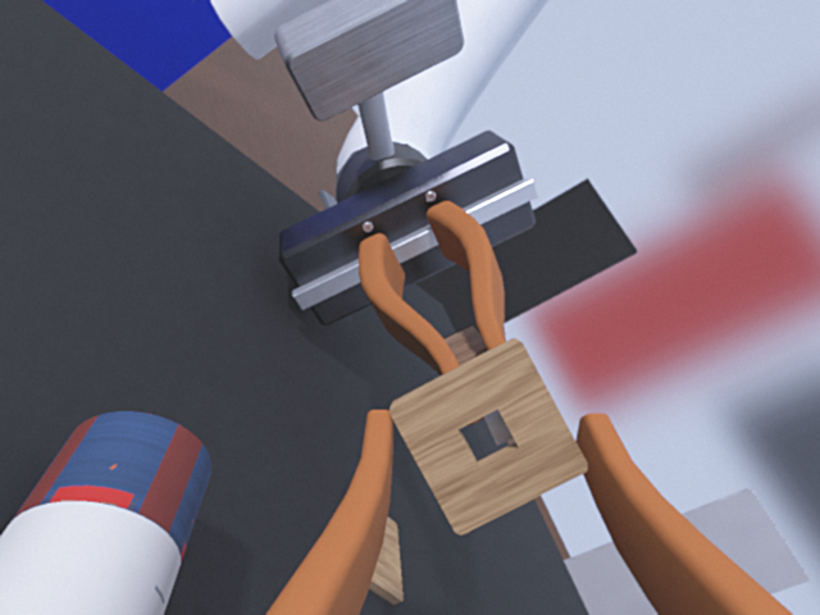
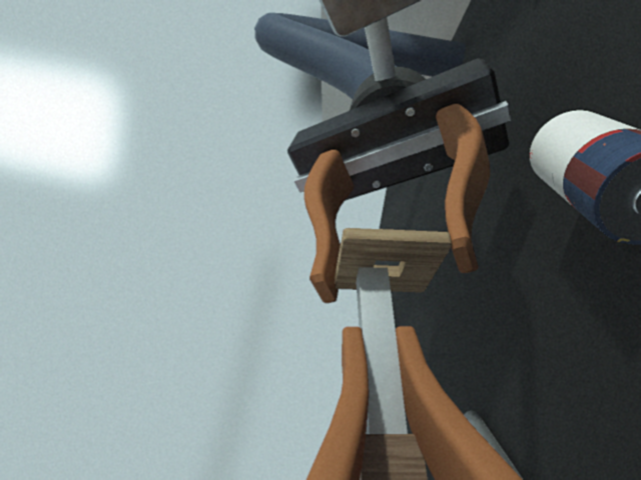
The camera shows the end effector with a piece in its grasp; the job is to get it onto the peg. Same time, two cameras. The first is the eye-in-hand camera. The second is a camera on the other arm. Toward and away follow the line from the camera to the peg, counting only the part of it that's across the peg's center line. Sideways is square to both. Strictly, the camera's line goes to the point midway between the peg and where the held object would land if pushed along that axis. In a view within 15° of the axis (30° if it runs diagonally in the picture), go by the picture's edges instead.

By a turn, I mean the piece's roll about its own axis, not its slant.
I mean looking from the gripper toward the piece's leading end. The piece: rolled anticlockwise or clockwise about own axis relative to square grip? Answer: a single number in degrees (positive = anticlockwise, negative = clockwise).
29
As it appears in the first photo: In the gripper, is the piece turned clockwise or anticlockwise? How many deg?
anticlockwise, 29°
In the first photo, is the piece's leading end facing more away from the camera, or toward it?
away
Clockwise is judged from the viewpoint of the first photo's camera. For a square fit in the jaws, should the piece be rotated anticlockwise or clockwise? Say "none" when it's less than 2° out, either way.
clockwise
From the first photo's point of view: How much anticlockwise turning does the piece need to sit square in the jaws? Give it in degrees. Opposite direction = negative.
-29
